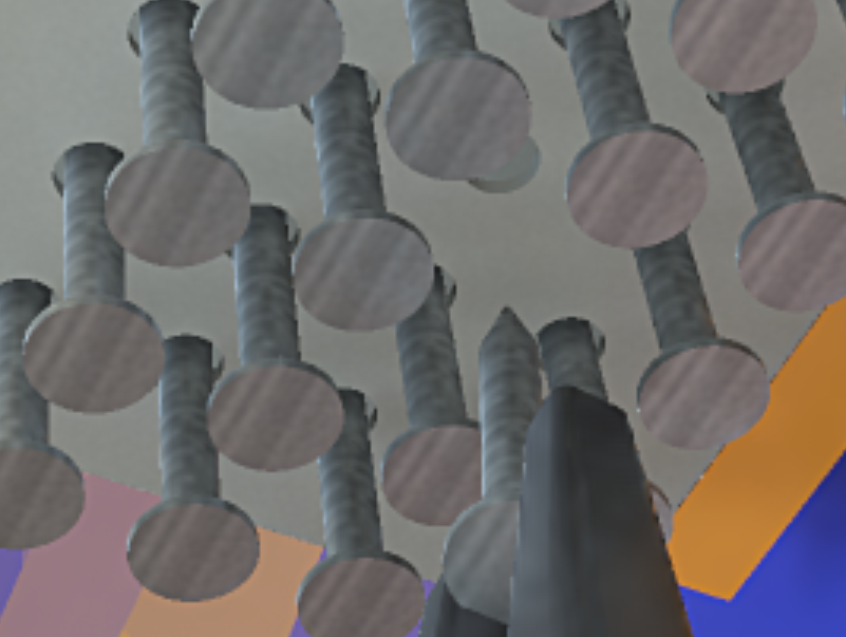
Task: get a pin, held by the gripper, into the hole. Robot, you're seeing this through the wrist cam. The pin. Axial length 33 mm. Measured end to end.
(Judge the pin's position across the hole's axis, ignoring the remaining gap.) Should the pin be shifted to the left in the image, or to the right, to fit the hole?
It should be shifted to the right.
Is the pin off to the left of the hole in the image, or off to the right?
It's off to the left.
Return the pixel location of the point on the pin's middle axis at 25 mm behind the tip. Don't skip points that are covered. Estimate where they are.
[515, 497]
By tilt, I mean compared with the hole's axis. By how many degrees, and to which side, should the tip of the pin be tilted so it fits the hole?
4.2° to the left
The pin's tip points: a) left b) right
b
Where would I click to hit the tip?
[507, 310]
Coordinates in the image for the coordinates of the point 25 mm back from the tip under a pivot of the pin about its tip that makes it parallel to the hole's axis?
[554, 543]
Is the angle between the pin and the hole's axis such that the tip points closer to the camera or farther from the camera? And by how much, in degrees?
Farther, 9.8 deg
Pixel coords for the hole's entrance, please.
[500, 160]
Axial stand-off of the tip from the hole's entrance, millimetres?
12 mm
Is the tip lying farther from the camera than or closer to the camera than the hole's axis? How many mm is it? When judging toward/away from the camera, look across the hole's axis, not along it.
Farther, 5 mm
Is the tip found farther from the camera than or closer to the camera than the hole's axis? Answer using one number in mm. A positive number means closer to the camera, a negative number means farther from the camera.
-5
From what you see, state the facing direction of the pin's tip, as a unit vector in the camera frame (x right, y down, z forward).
[-0.02, -0.48, 0.88]
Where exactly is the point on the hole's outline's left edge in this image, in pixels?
[461, 169]
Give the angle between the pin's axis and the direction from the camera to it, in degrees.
28.6 deg
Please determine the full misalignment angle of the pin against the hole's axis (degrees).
10.6 deg
